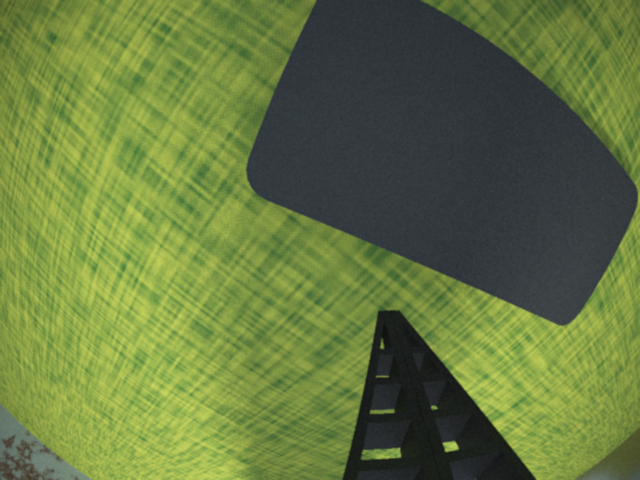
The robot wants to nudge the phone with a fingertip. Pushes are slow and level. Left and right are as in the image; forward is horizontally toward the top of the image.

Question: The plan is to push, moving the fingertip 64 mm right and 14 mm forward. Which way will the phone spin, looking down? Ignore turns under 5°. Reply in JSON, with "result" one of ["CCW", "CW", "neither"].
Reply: {"result": "CCW"}

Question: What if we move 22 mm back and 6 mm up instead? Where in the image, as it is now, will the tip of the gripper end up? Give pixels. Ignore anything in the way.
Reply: [383, 369]
